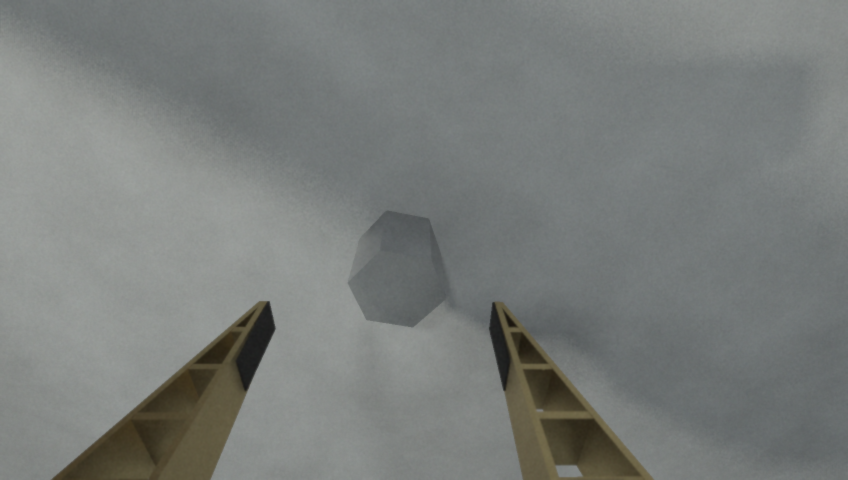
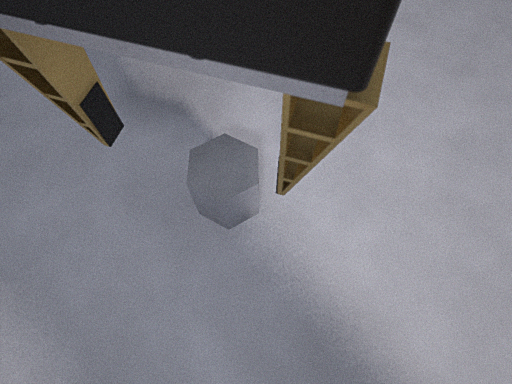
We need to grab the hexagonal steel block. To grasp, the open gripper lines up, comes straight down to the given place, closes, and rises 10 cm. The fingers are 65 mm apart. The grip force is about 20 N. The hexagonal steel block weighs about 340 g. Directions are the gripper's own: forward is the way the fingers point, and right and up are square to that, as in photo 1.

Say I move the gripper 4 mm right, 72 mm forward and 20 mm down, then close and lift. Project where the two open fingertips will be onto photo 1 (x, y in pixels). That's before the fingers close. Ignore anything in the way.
(336, 250) and (471, 251)

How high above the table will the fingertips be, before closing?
8 mm

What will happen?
It's held firmly, and lifts cleanly.
